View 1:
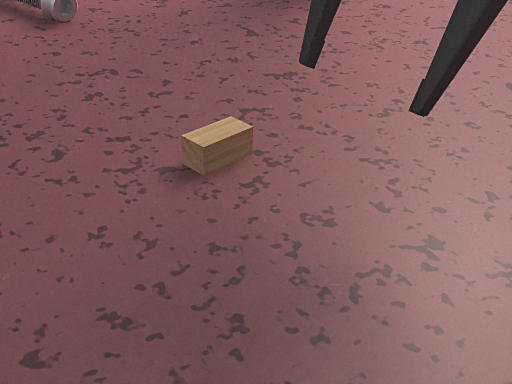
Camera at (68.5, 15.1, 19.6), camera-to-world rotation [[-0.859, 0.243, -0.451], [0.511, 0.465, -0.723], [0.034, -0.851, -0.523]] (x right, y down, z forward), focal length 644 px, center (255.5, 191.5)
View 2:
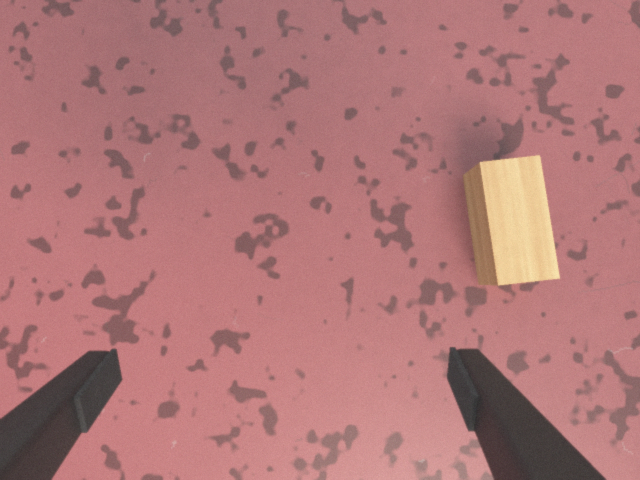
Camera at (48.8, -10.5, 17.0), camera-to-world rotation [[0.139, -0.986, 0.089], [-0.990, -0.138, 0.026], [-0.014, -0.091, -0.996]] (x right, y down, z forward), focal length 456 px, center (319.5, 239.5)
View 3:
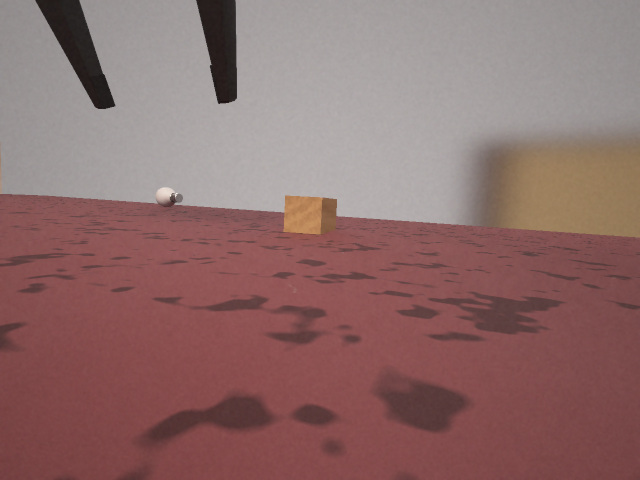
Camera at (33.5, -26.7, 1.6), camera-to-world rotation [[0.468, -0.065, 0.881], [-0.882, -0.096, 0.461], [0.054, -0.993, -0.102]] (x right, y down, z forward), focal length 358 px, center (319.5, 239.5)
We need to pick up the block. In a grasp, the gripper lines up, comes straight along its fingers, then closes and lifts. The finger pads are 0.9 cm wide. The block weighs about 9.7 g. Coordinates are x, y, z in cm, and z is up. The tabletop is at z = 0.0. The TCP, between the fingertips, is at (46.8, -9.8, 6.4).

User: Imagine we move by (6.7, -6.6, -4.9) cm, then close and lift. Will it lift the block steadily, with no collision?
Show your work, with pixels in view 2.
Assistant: Open fingertips: (405, 170) and (624, 167)
Their height above the table: 1.5 cm
Way in: clear.
The fingers overlap it by 0.7 cm from their tips.
Width at the pads: 1.9 cm
Once gripped, the pads press on it head-on.
Weight: about 9.7 g
Center of mass: (507, 223)
The pads can hold that.
Answer: Yes.

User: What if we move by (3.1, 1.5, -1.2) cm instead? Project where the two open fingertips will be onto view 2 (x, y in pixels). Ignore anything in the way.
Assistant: (104, 229) and (390, 227)

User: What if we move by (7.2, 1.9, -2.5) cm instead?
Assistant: (139, 98) and (389, 94)
